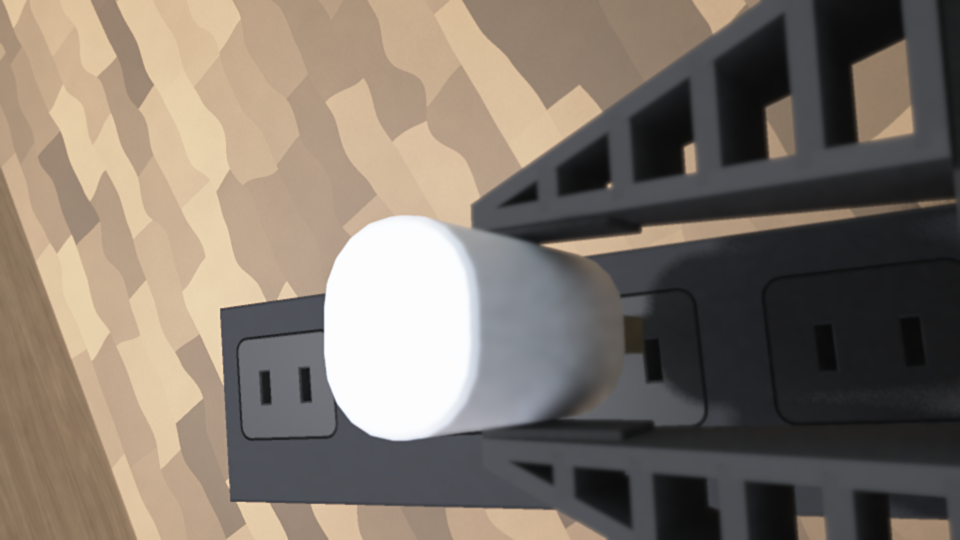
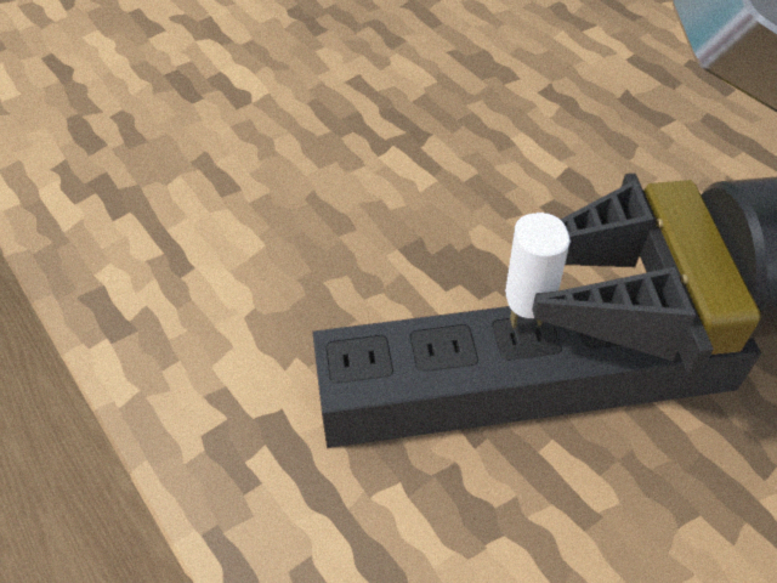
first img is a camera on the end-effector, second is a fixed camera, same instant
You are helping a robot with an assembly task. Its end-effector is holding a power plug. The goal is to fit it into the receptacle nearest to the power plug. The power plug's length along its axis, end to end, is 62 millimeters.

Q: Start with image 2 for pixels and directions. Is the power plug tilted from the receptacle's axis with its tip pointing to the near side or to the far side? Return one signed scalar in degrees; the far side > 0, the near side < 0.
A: -3
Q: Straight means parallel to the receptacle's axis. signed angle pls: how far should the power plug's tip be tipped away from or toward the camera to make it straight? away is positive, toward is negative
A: +3°
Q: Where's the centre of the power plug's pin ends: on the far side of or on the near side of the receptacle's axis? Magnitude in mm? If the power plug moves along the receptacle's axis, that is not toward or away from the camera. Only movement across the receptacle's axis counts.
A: far side, 4.4 mm
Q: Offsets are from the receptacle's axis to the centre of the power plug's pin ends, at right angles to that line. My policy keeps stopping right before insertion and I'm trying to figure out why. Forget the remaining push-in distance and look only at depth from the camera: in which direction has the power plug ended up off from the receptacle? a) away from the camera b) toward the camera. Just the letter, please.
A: a
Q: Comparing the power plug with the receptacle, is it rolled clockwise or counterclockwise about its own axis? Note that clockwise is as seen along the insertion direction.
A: clockwise
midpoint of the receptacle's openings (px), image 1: [619, 362]
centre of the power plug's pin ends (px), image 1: [605, 336]
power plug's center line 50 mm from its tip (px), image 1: [452, 329]
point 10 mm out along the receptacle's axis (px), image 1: [598, 365]
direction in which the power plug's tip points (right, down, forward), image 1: [0.52, 0.09, 0.85]
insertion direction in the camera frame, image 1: [0.52, 0.04, 0.85]
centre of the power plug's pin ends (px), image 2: [525, 322]
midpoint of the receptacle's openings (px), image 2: [526, 336]
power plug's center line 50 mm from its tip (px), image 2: [538, 252]
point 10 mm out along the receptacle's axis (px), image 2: [529, 324]
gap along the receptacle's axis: 5.3 mm
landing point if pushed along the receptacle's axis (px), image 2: [524, 328]
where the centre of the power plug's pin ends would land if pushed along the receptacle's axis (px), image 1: [617, 336]
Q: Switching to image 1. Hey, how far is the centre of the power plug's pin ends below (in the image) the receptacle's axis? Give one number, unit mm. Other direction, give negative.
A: -4.8
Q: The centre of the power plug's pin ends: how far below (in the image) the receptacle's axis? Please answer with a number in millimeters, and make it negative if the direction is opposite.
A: -4.8
